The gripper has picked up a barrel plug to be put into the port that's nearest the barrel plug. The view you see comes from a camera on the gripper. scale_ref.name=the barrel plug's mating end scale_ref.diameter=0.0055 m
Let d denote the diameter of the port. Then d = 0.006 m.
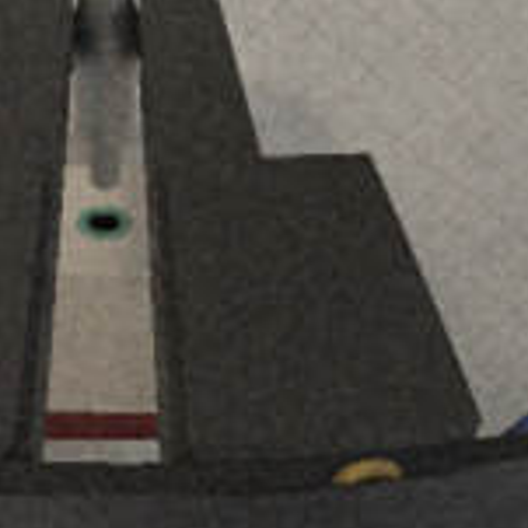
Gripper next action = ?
It's lined up and straight, so guide it straight in.

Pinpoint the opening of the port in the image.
[104, 222]

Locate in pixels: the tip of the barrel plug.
[104, 184]

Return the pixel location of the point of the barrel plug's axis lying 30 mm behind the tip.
[105, 27]

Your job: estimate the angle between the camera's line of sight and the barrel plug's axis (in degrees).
54°

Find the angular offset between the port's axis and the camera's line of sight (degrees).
52°

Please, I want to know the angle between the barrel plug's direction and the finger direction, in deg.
90°

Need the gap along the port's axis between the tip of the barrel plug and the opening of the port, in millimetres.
8.5 mm

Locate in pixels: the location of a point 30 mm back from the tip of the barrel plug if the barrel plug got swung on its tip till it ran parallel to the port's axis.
[105, 27]

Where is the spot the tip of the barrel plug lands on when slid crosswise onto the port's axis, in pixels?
[104, 184]

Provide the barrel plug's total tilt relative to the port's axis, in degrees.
0°
